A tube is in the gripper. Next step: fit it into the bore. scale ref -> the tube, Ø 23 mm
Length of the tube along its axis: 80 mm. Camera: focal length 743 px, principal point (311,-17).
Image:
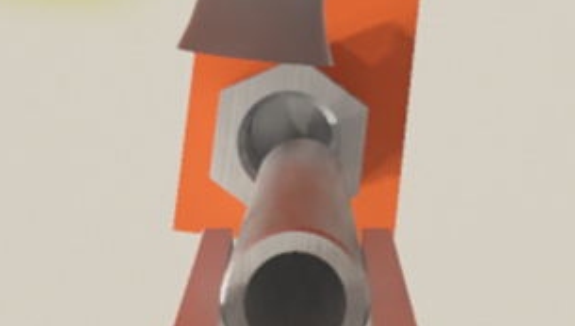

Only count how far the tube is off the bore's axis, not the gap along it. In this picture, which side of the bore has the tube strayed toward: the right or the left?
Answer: It has strayed toward the right.

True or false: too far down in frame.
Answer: True

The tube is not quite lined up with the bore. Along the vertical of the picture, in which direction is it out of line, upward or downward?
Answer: Downward
